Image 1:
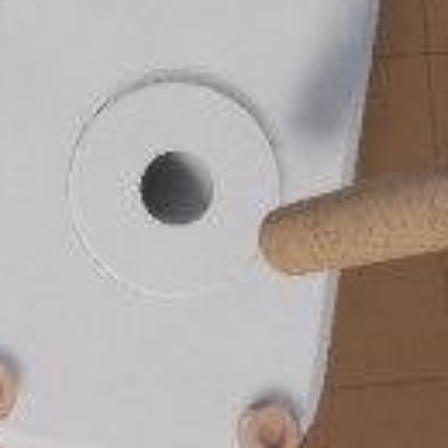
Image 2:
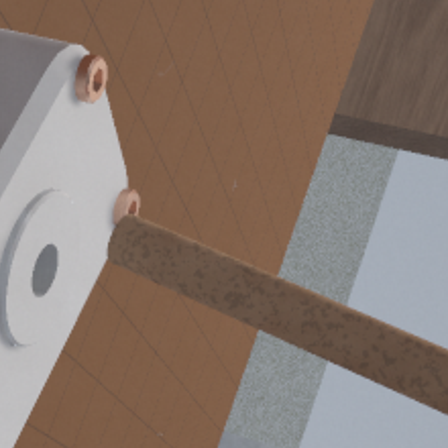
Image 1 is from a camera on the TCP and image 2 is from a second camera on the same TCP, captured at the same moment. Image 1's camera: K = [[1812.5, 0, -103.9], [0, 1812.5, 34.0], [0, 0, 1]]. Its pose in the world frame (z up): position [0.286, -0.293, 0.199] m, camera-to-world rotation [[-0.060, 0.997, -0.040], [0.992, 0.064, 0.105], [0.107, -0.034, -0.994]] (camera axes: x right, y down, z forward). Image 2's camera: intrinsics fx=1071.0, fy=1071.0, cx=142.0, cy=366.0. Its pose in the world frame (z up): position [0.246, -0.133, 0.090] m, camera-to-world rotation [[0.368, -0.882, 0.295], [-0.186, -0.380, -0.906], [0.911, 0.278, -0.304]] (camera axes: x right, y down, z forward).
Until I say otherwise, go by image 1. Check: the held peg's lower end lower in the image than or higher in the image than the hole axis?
Lower

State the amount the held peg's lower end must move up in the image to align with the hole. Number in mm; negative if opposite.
2.3

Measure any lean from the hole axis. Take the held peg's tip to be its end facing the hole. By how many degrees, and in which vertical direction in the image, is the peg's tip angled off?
9.5° down

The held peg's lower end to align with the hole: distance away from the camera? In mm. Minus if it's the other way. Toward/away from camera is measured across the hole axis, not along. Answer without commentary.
-8.0

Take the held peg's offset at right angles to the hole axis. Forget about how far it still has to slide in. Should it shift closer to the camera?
Yes
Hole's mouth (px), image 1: (177, 188)
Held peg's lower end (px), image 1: (292, 240)
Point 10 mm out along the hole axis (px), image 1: (206, 194)
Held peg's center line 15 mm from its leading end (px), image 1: (359, 224)
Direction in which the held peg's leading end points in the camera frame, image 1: [-0.14, 0.19, 0.97]
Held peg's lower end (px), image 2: (122, 238)
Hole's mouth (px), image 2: (45, 270)
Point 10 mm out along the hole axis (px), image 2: (116, 291)
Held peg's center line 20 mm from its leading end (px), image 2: (271, 304)
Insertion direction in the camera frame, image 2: [-0.91, -0.28, 0.30]
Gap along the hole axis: 11.0 mm
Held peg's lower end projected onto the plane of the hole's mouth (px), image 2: (40, 216)
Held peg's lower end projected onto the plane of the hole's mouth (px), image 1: (254, 230)

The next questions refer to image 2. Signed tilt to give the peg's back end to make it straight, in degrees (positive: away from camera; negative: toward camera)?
+5.1°
